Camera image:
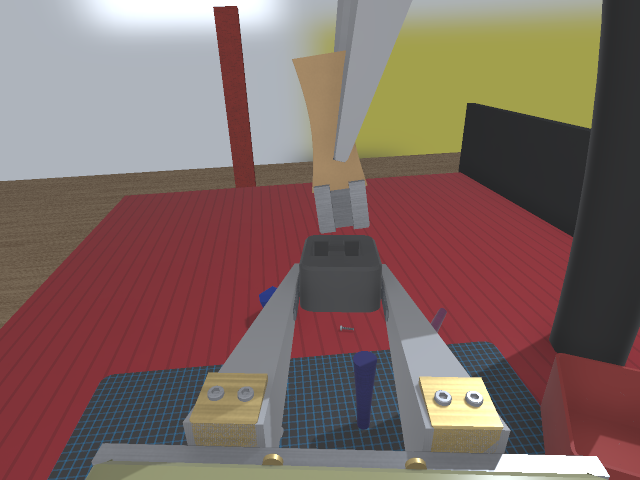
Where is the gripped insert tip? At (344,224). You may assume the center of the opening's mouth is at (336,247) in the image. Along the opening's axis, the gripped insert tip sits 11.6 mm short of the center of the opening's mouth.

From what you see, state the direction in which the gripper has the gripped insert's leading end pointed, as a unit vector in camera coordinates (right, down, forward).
[0.14, 0.95, 0.27]

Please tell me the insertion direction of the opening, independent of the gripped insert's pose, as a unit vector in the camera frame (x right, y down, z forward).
[0.01, 0.95, 0.31]

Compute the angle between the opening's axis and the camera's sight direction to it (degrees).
71

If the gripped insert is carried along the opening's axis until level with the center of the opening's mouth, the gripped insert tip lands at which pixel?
(344,247)

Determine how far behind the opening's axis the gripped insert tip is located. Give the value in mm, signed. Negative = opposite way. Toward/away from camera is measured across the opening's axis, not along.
0.0

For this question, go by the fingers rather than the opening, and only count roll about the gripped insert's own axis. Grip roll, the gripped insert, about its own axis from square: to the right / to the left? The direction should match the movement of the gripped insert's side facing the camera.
Left

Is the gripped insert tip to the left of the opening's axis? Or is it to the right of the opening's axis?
Right

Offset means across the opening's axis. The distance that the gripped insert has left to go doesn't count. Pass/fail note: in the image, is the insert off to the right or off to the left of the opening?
Off to the right

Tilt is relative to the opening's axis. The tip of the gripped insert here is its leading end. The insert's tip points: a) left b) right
b

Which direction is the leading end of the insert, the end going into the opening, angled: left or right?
right
